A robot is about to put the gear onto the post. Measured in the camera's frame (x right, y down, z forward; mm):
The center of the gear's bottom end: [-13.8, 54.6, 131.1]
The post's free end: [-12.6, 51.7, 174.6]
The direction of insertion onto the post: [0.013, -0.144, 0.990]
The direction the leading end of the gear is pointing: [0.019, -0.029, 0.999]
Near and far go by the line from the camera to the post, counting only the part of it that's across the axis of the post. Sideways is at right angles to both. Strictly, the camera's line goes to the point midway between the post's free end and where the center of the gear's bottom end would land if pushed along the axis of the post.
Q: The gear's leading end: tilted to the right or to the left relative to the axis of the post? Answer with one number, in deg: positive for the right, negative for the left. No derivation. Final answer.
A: 2
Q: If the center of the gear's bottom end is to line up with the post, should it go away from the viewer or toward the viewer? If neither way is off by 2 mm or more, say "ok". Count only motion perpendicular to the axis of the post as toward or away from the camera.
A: away
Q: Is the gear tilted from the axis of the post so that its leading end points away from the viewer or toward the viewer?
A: away
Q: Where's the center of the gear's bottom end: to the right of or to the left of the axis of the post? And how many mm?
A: 1.3 mm left
